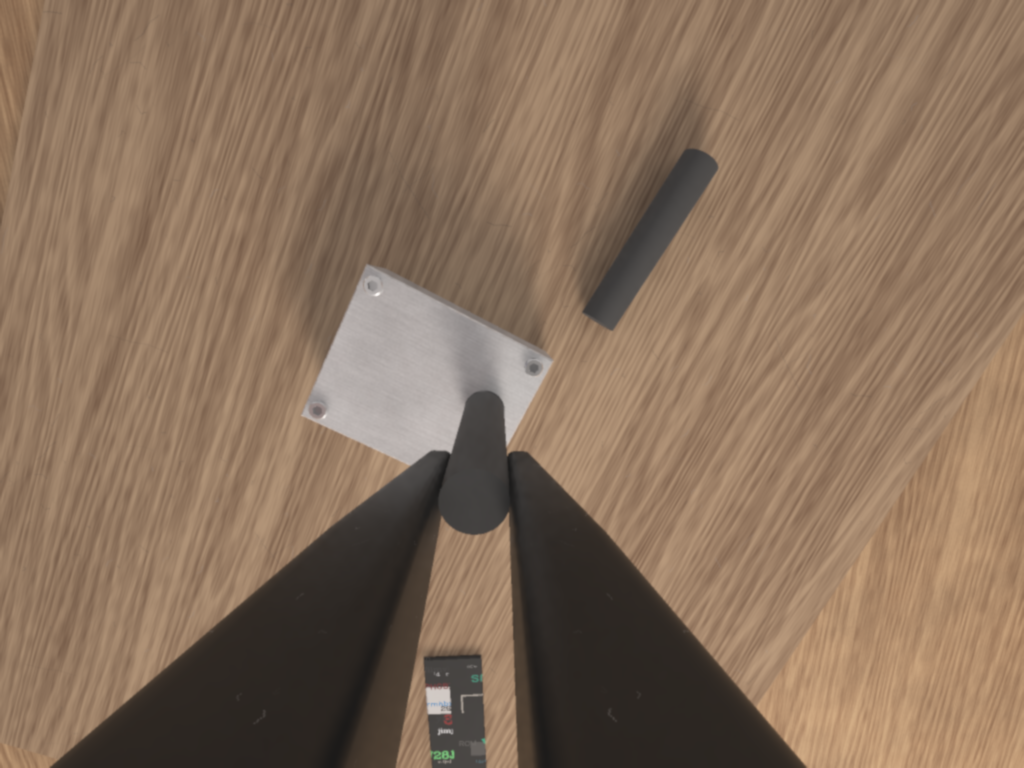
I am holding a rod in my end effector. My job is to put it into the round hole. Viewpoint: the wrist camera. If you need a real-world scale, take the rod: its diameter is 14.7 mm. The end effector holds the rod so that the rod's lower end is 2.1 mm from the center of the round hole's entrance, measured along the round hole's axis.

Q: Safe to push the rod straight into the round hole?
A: Yes. It's lined up and straight, so guide it straight in.
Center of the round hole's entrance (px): (484, 410)
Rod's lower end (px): (484, 411)
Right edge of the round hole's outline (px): (504, 412)
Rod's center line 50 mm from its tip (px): (478, 463)
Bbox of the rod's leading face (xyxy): [464, 391, 504, 430]
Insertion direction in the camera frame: [-0.02, -0.21, 0.98]
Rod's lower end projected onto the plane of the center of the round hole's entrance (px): (484, 409)
